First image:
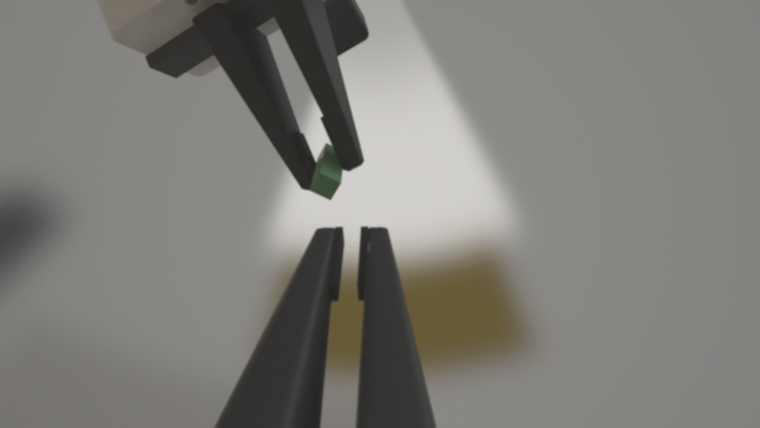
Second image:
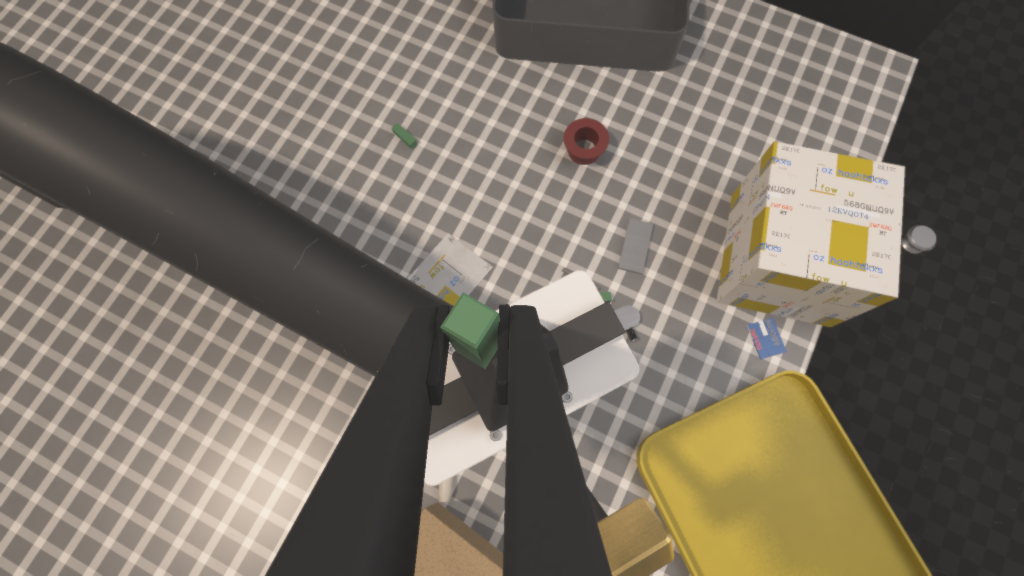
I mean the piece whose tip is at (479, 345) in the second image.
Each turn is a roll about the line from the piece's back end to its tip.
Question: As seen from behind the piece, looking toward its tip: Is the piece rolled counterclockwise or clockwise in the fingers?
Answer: Clockwise

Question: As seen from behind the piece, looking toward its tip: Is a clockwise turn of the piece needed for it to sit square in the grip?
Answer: No
